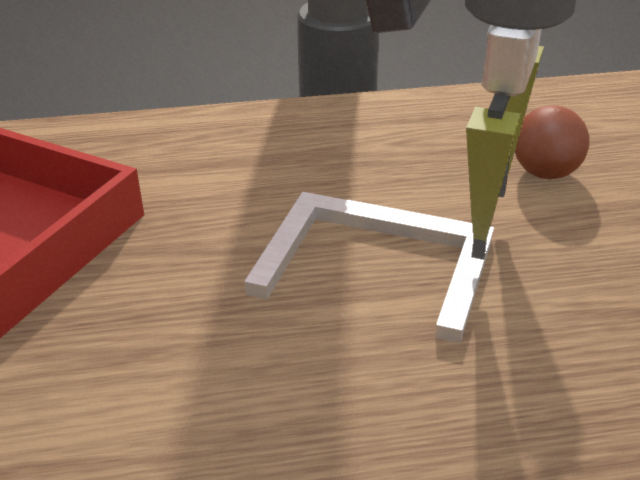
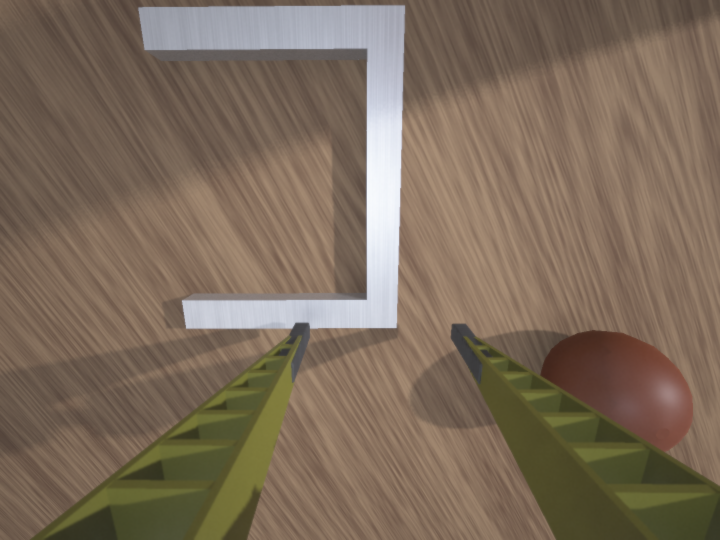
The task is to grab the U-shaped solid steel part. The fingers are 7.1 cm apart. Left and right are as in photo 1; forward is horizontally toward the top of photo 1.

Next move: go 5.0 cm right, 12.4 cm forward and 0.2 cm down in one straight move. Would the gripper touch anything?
Yes
